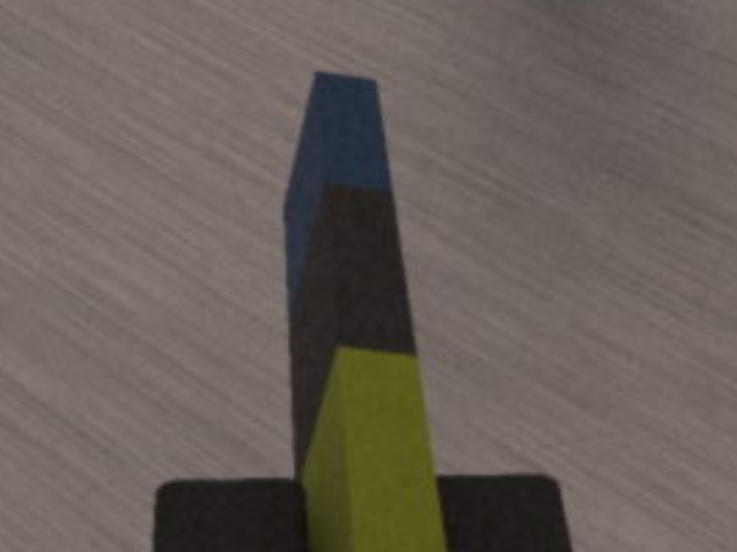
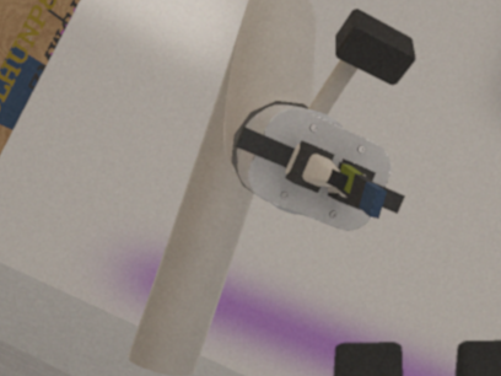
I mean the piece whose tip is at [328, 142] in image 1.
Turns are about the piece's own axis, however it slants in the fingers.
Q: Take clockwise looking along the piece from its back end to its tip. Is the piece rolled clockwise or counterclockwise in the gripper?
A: clockwise
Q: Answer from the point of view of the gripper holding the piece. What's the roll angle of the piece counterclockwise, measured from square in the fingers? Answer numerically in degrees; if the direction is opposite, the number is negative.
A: -11
